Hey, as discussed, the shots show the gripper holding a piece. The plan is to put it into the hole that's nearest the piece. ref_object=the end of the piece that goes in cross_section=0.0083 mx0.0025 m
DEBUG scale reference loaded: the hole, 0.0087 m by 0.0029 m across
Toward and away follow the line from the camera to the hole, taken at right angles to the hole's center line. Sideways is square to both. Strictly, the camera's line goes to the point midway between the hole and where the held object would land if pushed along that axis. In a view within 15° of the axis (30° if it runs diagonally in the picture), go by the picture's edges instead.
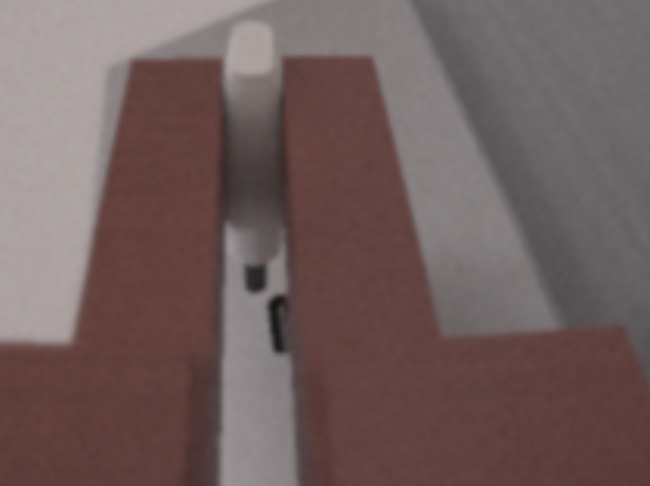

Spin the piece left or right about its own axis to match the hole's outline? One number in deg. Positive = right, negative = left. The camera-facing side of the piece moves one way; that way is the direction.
+4
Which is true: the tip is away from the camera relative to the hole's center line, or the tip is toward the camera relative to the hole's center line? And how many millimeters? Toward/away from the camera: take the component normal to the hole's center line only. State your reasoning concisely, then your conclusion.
Tip at (255, 268), hole at (281, 323)
Gap along the axis ≈ 5.3 mm
Pushed straight in, it lands at (273, 297)
Its miss has a component of 26.3 px away from the camera
Scale that way ≈ 6.47 px/mm
Offset = 26.3 / 6.47 = 4.1 mm
=> Away, 4.1 mm
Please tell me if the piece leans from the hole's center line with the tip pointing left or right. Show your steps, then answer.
Tip at (255, 268)
20 mm back along its center line: (253, 113)
If it were straight, that would be at (174, 134)
The difference has a component of 77.9 px right
At about 10.61 px/mm, that's 77.9 / 10.61 = 7.3 mm
Its back end leans asin(7.3 / 20) = 21° that way, so its tip points left
=> Left
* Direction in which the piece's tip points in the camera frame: [0.01, 0.82, 0.57]
